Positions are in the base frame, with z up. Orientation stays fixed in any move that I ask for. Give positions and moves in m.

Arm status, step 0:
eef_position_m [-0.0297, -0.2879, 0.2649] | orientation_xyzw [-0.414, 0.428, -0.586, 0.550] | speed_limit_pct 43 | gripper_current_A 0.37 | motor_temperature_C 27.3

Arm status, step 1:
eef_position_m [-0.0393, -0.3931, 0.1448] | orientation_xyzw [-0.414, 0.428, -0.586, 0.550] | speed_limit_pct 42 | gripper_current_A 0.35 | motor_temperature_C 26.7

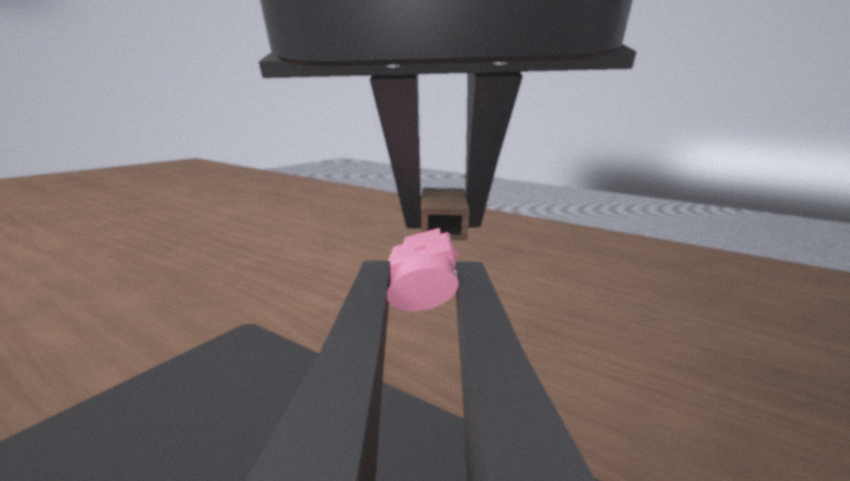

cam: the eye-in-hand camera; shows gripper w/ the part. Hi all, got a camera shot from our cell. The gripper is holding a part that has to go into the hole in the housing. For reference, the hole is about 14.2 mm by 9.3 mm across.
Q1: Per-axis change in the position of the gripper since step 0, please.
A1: [-0.0096, -0.1052, -0.1201]
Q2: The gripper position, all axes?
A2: [-0.0393, -0.3931, 0.1448]
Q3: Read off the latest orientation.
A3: [-0.414, 0.428, -0.586, 0.550]
